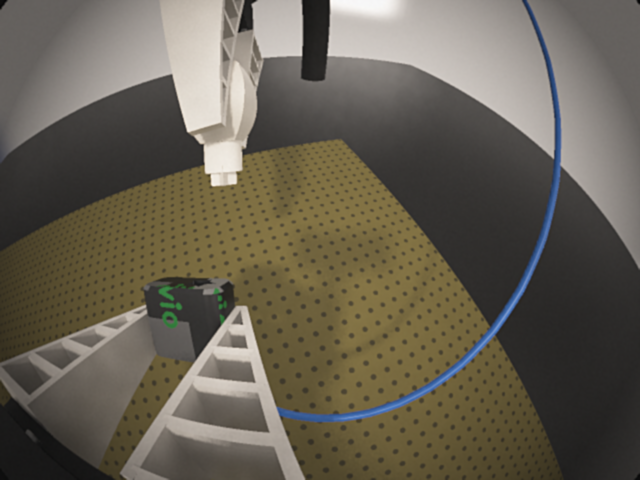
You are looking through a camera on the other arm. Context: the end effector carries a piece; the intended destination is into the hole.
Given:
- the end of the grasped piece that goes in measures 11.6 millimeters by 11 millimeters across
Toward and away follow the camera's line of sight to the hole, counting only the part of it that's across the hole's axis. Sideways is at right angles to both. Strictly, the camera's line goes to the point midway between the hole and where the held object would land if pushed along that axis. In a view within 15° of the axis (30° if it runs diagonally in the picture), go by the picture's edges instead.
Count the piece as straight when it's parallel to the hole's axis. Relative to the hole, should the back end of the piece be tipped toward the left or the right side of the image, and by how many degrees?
Toward the right side, 6 degrees
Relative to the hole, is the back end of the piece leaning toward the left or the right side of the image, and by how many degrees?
Toward the left side, 6 degrees
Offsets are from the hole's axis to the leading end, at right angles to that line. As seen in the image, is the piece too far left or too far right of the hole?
Too far right
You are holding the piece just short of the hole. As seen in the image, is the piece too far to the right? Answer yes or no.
Yes
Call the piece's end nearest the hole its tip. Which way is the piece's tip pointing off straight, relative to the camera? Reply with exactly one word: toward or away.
away
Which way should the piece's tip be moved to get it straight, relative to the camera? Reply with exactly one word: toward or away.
toward
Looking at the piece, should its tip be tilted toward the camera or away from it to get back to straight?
toward
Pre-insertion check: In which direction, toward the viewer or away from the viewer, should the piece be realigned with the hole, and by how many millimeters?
Toward the viewer, 19.6 mm
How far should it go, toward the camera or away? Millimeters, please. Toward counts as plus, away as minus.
+19.6 mm
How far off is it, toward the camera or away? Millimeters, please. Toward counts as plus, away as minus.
-19.6 mm
